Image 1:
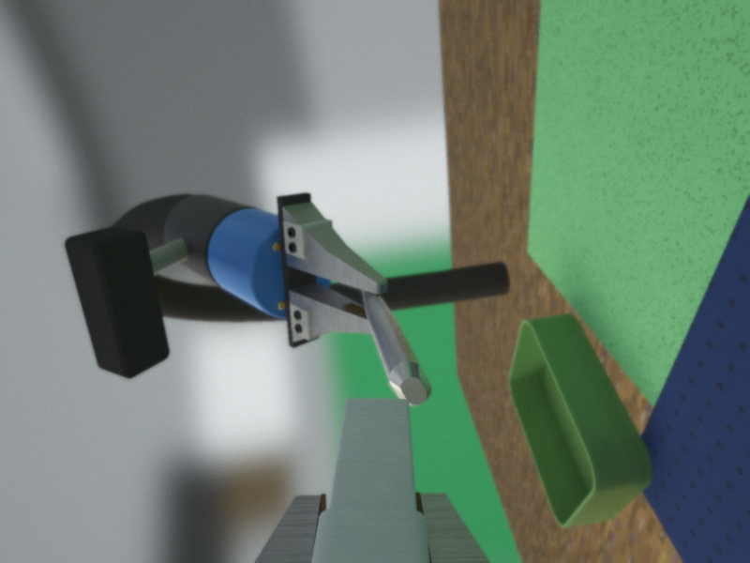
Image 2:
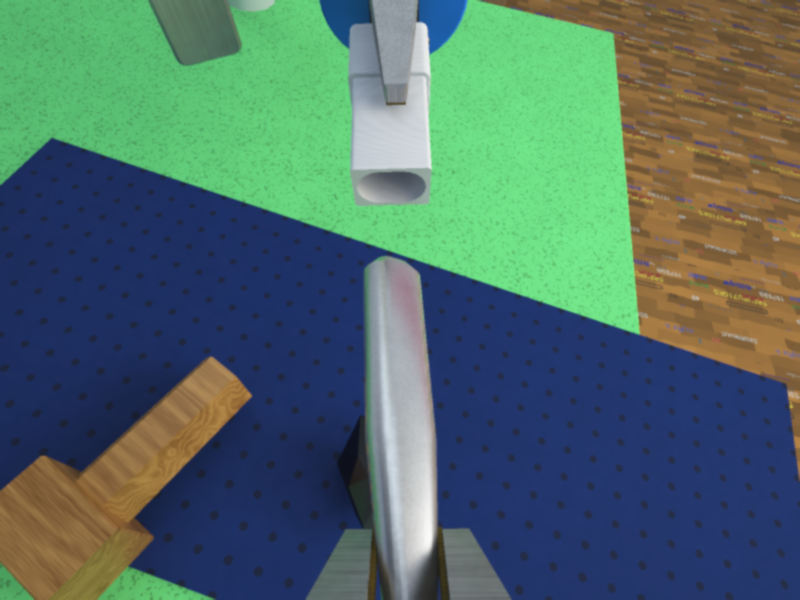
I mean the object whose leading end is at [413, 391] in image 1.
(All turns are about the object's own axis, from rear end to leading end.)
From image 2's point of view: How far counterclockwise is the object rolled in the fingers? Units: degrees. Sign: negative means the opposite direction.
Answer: -28
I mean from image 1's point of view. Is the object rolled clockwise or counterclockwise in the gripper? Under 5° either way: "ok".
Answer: counterclockwise
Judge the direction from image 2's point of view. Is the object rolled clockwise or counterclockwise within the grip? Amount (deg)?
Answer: 28° clockwise
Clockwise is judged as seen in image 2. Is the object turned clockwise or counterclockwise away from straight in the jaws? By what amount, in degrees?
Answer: 28° clockwise
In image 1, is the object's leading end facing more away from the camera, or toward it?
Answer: toward
